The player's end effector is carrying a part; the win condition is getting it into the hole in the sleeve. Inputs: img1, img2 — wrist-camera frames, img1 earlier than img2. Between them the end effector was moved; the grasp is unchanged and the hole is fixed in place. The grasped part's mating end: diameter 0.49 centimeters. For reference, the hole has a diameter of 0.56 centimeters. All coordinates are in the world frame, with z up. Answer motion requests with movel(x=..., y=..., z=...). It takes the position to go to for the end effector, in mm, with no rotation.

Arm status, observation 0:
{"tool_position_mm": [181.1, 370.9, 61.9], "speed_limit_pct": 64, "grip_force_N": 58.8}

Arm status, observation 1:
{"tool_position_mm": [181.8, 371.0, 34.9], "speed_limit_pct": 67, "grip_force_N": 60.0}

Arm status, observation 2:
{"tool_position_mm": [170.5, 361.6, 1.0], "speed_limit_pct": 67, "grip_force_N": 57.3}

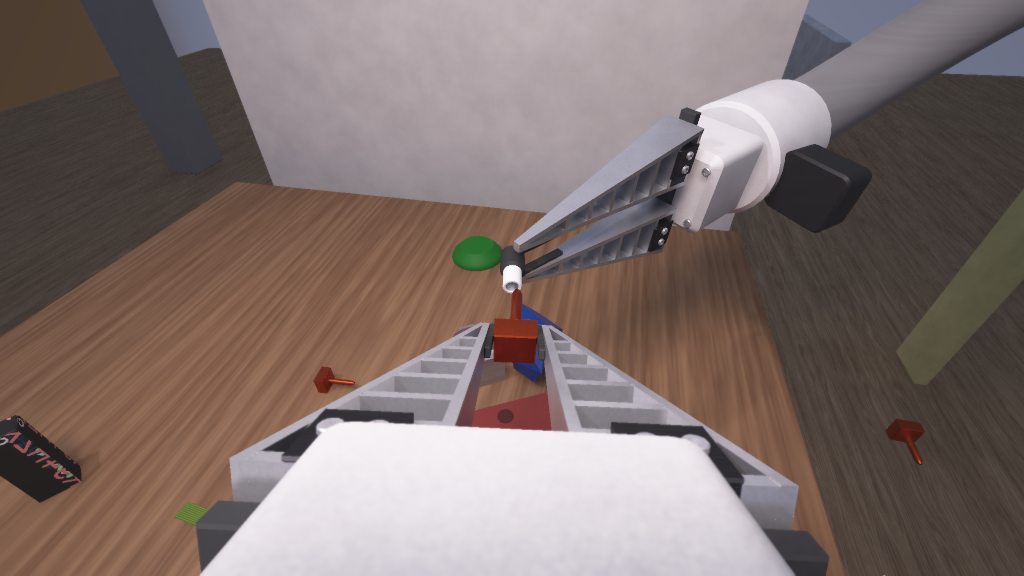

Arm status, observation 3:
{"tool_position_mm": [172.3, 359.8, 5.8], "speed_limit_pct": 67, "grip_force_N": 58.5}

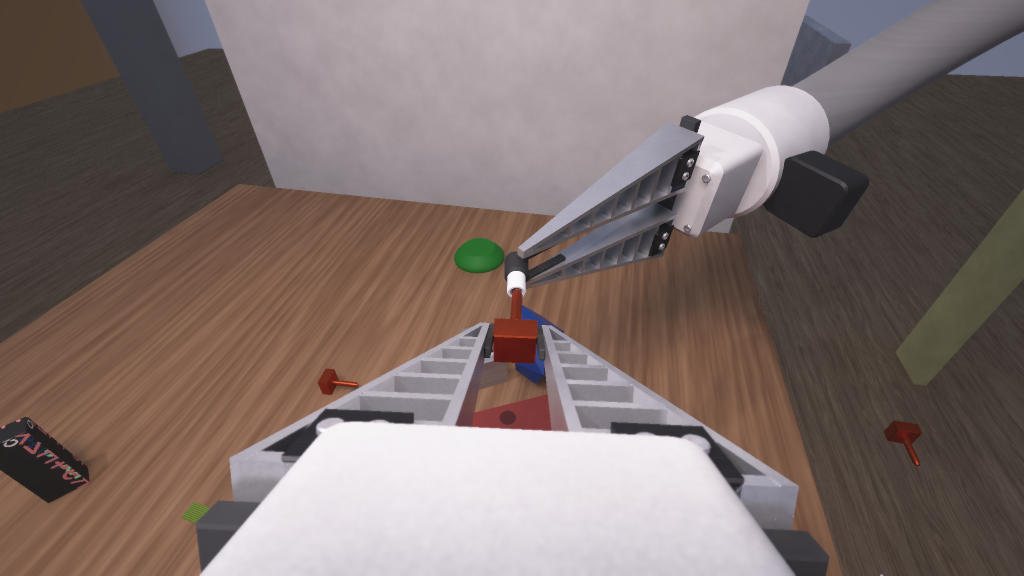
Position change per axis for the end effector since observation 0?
[-8.8, -11.1, -56.1]
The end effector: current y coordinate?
359.8 mm
